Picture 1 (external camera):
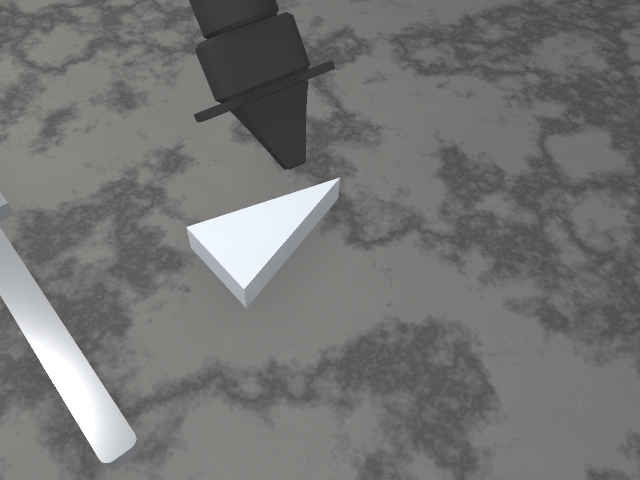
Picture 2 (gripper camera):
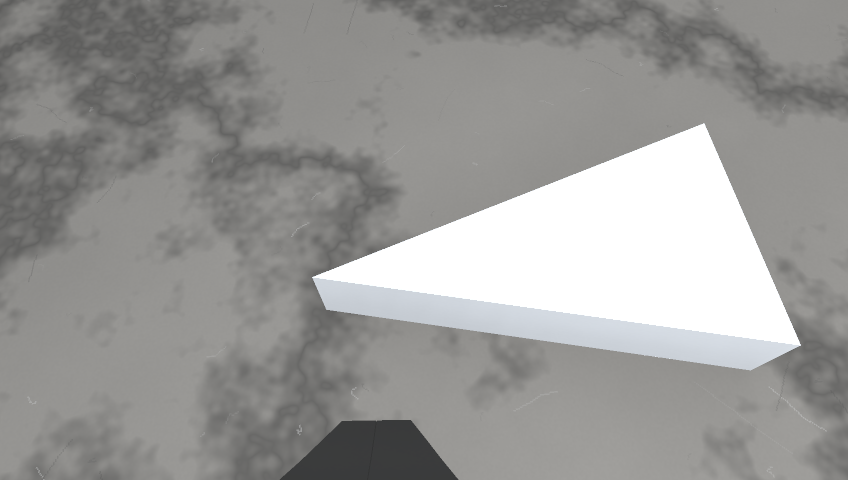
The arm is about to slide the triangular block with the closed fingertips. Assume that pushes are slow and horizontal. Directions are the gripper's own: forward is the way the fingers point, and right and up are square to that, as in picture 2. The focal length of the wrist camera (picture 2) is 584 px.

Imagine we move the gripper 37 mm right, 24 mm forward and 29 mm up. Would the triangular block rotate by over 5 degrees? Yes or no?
Yes
